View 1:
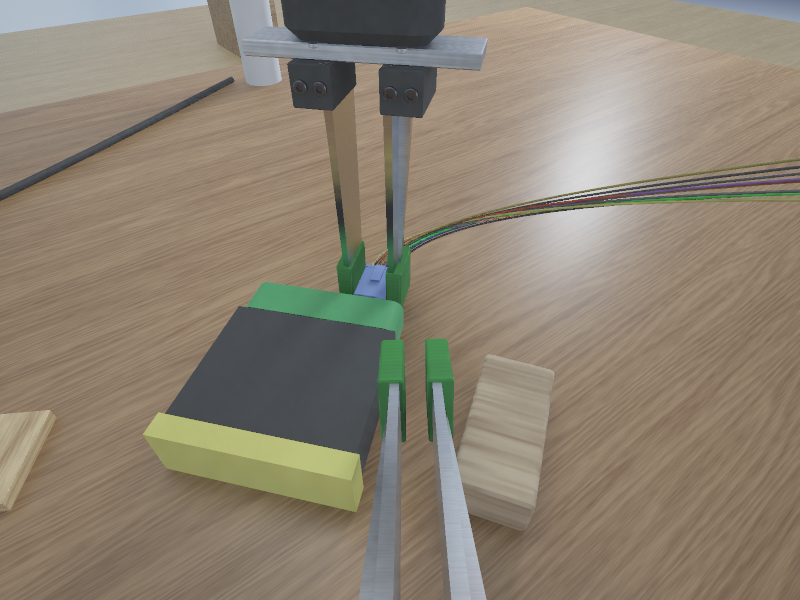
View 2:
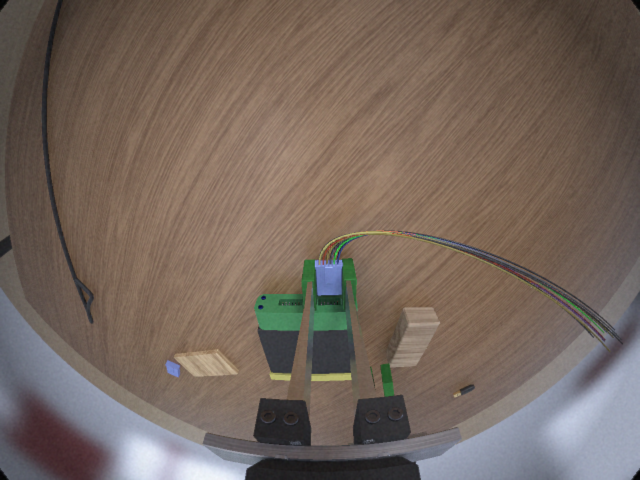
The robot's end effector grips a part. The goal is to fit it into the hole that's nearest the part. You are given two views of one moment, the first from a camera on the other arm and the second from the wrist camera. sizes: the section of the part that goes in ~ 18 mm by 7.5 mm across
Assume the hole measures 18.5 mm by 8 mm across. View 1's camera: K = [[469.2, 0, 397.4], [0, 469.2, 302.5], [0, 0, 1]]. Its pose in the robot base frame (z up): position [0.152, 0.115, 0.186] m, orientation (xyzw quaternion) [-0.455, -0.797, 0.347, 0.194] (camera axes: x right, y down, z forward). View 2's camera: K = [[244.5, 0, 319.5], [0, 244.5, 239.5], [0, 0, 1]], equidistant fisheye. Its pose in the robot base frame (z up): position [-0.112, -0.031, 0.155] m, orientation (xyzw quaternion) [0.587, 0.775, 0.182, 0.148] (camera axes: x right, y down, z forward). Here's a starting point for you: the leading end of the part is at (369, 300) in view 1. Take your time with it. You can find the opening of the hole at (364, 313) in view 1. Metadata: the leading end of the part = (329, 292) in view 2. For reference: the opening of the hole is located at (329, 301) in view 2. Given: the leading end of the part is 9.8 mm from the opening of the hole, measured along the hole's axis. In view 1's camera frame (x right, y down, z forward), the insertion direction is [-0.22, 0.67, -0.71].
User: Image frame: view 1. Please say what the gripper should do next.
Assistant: It's lined up and straight, so push it straight in.
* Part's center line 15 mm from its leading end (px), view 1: (376, 283)
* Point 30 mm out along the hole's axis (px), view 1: (378, 277)
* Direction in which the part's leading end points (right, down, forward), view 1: [-0.22, 0.67, -0.71]
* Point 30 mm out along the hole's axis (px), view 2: (328, 269)
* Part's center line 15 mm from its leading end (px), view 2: (328, 275)
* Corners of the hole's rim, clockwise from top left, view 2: (317, 298), (341, 297), (341, 304), (317, 305)
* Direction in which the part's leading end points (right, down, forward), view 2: [0.04, 0.89, 0.46]
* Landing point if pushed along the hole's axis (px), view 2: (329, 301)
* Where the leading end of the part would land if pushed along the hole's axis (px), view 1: (364, 313)
